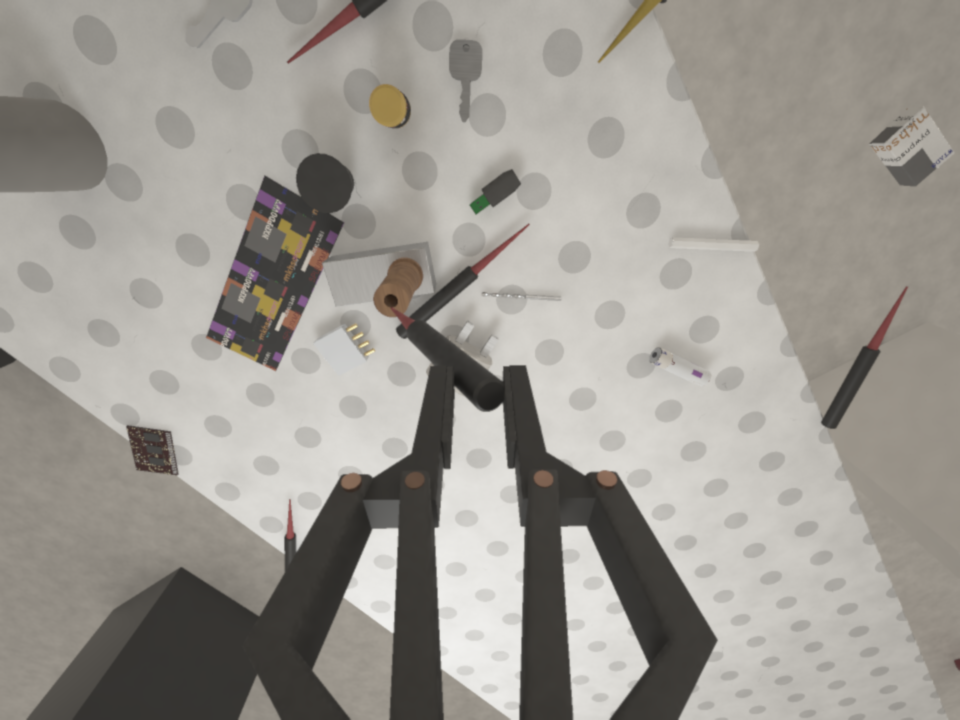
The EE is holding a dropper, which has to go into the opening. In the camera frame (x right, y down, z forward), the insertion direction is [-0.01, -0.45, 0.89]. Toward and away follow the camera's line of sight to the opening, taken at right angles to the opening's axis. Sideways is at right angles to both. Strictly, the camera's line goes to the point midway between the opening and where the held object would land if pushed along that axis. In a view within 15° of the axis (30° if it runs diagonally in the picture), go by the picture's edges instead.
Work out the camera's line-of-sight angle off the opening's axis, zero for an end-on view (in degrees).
22
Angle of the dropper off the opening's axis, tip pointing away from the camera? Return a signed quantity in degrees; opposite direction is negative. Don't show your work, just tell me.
18
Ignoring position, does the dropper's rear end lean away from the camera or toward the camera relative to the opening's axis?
toward
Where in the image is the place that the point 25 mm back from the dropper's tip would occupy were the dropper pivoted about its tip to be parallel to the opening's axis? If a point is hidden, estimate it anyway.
[382, 324]
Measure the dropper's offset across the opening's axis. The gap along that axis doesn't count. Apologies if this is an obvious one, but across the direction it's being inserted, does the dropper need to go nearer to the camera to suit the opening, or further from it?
nearer
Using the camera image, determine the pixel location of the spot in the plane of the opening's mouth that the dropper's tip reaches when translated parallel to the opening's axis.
[392, 306]
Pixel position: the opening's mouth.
[390, 300]
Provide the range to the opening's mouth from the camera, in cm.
24.5 cm
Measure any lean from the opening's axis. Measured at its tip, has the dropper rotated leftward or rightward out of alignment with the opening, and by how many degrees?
Leftward, 17°
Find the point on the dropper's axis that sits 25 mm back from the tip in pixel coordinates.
[403, 318]
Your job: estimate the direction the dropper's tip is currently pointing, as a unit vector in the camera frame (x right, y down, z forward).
[-0.42, -0.32, 0.85]
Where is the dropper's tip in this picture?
[391, 308]
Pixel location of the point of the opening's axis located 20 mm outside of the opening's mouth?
[384, 313]
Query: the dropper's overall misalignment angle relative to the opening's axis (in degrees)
25
